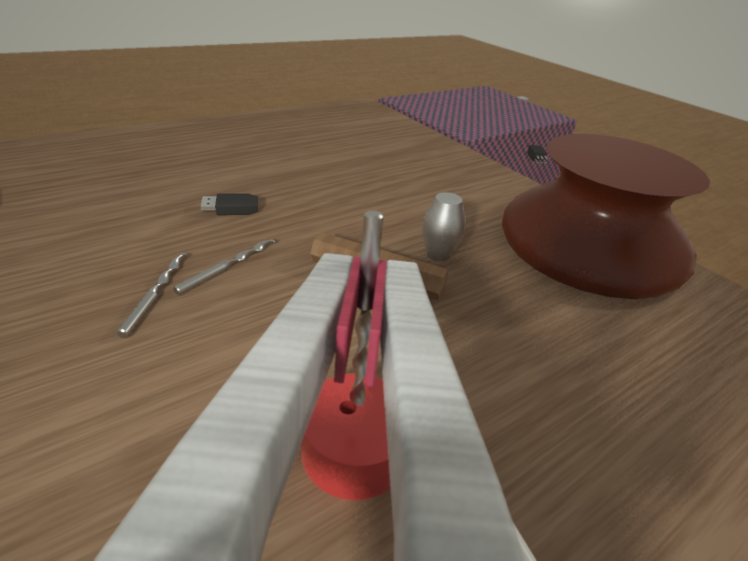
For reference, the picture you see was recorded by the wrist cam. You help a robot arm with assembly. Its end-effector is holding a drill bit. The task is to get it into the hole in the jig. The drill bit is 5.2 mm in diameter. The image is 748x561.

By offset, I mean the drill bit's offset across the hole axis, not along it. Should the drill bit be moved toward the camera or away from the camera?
away from the camera

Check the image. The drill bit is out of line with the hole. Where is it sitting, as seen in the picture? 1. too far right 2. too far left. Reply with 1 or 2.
1

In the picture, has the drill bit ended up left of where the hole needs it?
No

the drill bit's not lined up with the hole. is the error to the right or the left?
to the right

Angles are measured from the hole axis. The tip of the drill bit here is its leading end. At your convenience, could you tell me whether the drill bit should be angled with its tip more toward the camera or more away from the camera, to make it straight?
Away
